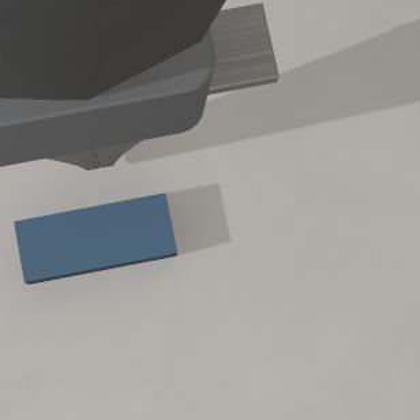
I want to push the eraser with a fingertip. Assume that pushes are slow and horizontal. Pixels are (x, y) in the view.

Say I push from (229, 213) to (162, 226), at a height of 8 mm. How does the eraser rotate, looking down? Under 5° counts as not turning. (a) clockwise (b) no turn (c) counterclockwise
b
